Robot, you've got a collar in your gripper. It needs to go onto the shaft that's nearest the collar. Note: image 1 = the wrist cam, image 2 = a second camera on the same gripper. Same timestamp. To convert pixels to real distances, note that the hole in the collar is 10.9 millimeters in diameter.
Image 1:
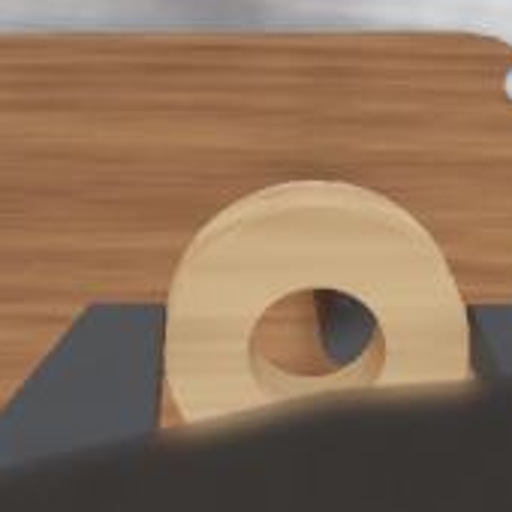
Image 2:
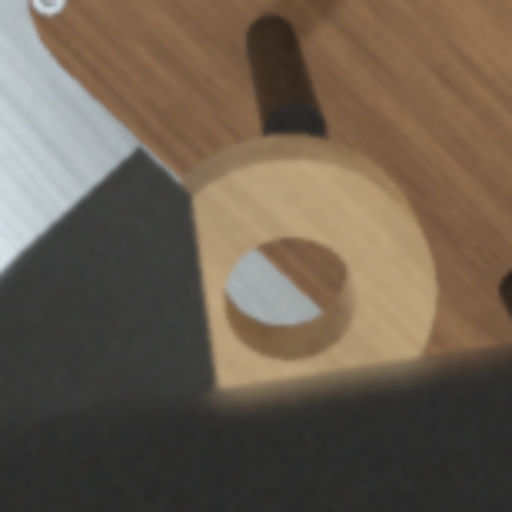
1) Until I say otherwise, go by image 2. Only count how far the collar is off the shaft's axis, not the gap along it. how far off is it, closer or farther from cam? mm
farther, 8 mm

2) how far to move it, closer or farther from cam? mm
closer, 8 mm

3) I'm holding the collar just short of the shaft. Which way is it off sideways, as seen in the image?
Left.

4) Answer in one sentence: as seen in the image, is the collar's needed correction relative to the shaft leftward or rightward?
Its needed correction is rightward.

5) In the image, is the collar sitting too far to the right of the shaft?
No
